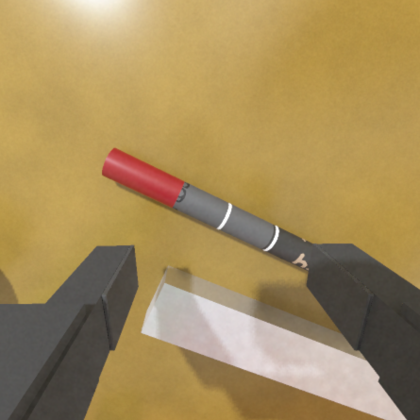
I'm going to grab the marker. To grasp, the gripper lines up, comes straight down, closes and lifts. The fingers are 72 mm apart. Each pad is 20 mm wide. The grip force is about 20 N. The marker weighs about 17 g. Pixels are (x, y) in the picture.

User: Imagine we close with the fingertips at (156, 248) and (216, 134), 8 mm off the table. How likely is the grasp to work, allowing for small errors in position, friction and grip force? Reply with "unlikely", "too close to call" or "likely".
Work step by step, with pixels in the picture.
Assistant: Way in: clear.
The fingers overlap it by 8 mm from their tips.
Width at the pads: 15 mm
Once gripped, the pads press on it about 5° from head-on.
Weight: about 17 g
Center of mass: (226, 217), 27 mm horizontally from the middle of where it's gripped
The pads can hold that.
Answer: likely
